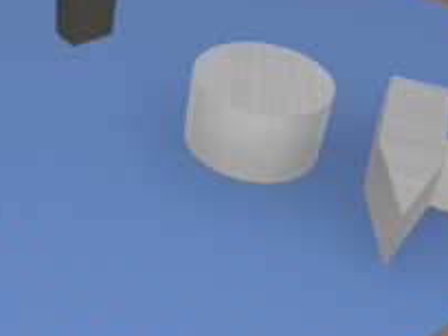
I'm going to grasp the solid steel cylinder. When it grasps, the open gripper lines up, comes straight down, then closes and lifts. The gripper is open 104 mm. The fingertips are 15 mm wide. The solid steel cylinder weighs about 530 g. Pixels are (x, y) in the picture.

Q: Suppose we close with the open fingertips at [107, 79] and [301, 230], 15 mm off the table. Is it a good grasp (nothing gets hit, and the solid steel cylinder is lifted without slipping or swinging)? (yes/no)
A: no
